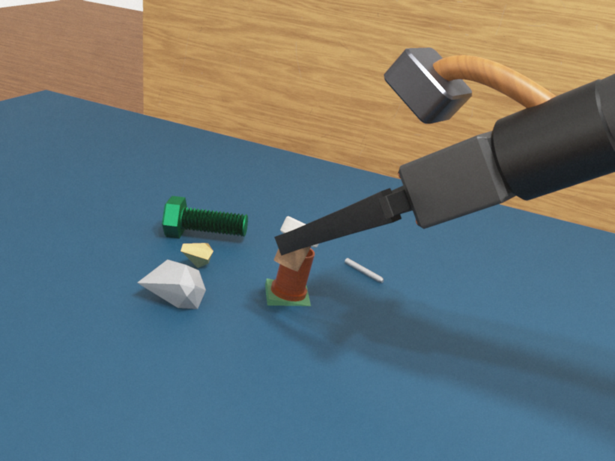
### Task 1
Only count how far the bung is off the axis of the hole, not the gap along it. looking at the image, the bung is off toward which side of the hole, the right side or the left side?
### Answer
the left side
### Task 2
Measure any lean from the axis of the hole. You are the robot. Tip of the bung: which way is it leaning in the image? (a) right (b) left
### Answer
b
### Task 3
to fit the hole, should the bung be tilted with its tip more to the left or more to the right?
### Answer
right
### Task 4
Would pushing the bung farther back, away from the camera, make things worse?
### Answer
No
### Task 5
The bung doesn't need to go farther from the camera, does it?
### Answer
Yes, it does.
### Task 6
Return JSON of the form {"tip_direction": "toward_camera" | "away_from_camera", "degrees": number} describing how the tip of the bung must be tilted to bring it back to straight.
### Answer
{"tip_direction": "away_from_camera", "degrees": 22}
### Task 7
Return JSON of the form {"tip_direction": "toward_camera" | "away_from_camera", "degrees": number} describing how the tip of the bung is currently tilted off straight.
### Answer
{"tip_direction": "toward_camera", "degrees": 22}
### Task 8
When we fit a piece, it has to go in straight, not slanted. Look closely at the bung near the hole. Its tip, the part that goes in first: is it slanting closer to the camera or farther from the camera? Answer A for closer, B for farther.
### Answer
A
